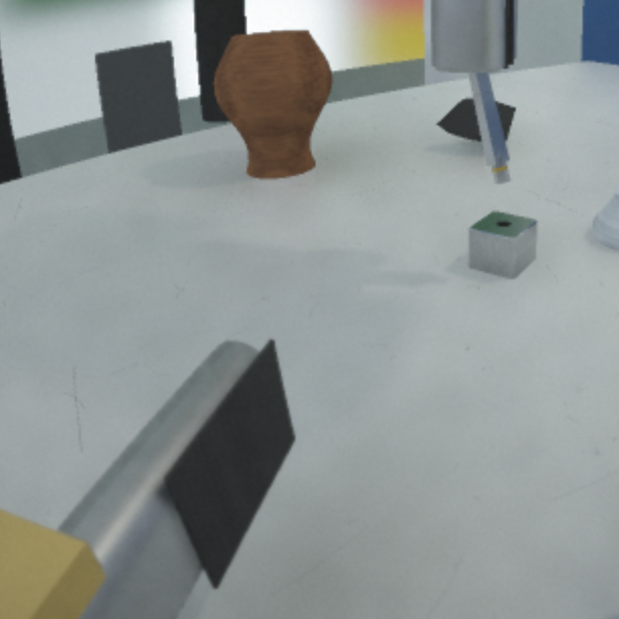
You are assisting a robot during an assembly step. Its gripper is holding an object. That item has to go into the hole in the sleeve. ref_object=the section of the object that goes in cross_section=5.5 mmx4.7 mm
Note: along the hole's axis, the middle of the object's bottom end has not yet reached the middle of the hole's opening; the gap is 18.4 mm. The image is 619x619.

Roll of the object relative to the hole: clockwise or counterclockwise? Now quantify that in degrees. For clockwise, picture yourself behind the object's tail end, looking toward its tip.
Unclear from this view: probably between 40 degrees clockwise and 19 degrees counterclockwise. I'd look again from closer, or from another side.
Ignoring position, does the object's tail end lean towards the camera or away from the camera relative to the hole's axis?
away
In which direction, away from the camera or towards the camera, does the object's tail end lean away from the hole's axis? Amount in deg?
away, 12 degrees
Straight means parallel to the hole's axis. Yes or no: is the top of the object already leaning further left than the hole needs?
yes
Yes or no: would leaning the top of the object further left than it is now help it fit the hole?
no
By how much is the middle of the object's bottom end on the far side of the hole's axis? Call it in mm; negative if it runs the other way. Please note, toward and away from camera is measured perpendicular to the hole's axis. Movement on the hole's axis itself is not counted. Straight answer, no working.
-7.2
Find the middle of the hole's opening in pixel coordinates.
(503, 223)
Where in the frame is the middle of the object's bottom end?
(503, 182)
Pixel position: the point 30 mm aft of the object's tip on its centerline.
(483, 96)
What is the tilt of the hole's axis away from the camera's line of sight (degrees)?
67 degrees
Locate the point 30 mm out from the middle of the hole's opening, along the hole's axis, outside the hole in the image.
(505, 144)
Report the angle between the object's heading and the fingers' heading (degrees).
18 degrees
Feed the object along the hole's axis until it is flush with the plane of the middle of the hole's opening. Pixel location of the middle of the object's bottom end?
(502, 231)
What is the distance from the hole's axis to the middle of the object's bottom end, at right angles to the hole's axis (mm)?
7.2 mm
